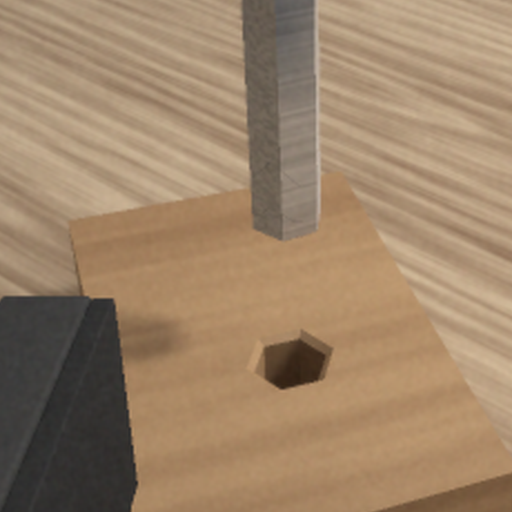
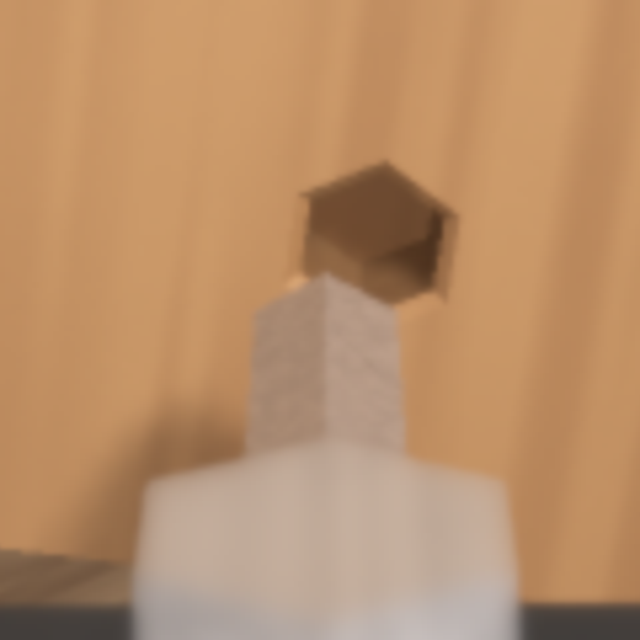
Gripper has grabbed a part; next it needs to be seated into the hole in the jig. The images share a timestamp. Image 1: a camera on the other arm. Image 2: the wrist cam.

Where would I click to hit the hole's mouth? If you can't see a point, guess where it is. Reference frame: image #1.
(290, 358)
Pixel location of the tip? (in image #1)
(287, 222)
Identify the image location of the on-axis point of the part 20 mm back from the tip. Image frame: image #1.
(282, 60)
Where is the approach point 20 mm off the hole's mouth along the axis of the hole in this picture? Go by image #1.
(285, 218)
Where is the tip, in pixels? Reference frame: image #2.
(325, 345)
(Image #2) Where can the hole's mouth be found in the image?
(372, 250)
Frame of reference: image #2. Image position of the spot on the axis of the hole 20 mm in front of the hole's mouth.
(379, 389)
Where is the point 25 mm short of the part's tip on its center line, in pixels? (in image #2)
(326, 571)
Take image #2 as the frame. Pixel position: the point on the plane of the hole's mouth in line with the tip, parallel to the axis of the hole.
(325, 229)
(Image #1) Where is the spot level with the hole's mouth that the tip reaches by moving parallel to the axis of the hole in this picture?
(290, 341)
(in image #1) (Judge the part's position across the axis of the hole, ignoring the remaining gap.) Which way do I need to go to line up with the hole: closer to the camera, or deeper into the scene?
Closer to the camera.
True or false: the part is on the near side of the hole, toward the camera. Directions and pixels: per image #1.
False
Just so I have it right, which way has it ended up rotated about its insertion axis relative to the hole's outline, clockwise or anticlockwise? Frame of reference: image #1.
Anticlockwise
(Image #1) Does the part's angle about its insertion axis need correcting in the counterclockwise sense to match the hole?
No.
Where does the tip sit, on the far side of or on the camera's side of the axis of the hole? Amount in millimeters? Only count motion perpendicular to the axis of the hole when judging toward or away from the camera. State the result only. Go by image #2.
Camera's side, 1.3 mm
